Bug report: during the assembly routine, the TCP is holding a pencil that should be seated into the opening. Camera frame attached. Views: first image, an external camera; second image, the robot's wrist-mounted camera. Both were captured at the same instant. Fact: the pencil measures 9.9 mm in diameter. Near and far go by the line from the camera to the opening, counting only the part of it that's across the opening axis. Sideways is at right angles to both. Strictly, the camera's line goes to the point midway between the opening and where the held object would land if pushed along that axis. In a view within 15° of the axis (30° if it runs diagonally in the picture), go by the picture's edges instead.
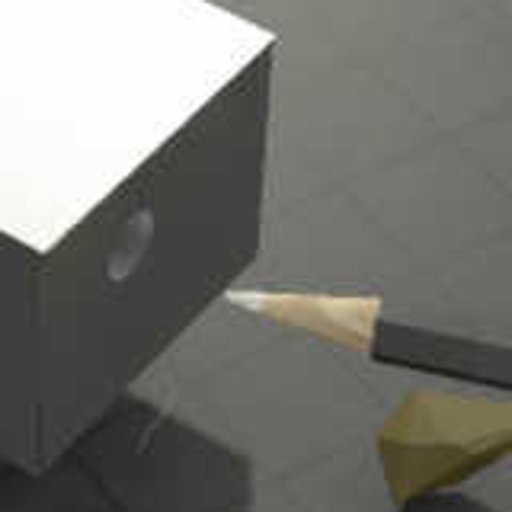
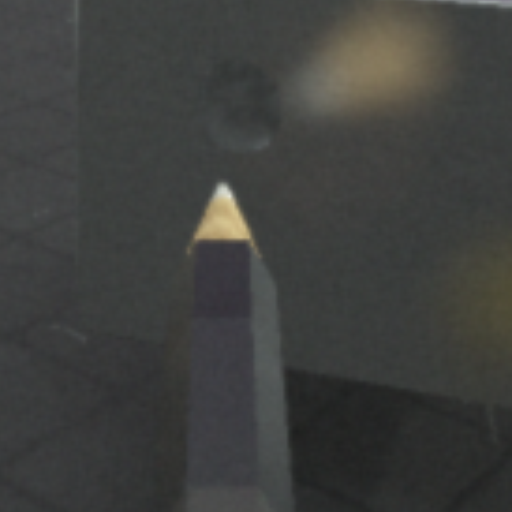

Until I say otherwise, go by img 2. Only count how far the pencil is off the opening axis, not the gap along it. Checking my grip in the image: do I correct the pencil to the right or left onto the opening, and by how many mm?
Left, 3.4 mm

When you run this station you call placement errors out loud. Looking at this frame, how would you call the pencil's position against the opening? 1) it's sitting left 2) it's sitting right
2

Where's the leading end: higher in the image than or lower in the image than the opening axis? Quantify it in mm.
lower, 3.8 mm

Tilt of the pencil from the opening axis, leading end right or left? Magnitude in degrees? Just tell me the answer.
left, 20 degrees

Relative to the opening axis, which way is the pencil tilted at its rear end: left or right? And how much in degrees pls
right, 20 degrees
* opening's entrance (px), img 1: (130, 245)
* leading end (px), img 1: (226, 295)
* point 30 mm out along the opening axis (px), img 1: (299, 334)
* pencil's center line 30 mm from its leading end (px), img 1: (424, 338)
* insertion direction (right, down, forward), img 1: [-0.81, -0.35, 0.47]
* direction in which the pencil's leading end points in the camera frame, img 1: [-0.96, -0.17, 0.22]
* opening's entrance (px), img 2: (238, 106)
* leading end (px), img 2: (222, 189)
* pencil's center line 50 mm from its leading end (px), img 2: (222, 450)
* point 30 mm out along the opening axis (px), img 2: (141, 202)
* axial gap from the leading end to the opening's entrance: 15.1 mm
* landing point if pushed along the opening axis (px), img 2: (265, 141)
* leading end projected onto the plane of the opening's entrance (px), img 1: (143, 251)

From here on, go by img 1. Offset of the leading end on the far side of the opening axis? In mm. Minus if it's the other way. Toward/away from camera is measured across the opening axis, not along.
5.1

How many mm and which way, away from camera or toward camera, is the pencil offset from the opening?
5.1 mm away from the camera.

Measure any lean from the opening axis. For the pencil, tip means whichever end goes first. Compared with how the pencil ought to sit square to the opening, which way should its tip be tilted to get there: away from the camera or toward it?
Away from the camera

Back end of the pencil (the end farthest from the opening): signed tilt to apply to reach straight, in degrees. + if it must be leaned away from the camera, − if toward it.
-13°
